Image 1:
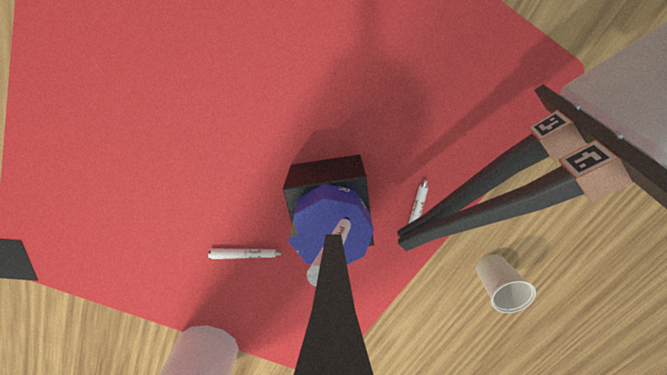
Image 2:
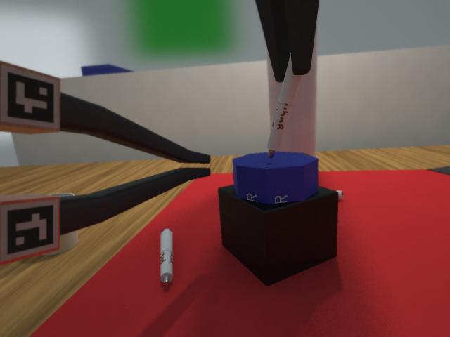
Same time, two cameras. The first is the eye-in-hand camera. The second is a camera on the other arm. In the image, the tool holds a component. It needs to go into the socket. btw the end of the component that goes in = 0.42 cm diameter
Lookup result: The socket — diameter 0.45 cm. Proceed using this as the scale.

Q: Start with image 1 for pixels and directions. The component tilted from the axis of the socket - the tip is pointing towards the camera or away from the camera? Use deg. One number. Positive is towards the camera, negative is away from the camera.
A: -13

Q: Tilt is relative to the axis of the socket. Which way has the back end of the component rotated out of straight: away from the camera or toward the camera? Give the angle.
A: Toward the camera, 13°

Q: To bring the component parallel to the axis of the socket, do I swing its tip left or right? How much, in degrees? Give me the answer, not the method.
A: 12 degrees left

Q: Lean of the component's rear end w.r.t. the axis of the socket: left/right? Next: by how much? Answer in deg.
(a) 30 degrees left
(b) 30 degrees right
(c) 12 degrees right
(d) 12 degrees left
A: d

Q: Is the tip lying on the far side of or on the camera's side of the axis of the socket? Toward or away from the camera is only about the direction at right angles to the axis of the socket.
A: camera's side
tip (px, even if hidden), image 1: (346, 221)
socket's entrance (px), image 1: (346, 219)
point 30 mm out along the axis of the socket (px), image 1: (348, 247)
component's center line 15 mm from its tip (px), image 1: (342, 229)
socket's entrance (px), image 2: (268, 163)
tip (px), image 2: (270, 157)
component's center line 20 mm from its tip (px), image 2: (278, 127)
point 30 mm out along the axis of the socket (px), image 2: (267, 116)
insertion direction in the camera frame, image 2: [0.07, 0.97, 0.22]
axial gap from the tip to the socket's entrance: 4 mm
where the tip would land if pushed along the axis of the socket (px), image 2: (270, 164)
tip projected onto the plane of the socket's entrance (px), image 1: (346, 218)

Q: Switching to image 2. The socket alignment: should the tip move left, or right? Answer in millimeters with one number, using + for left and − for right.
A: +1
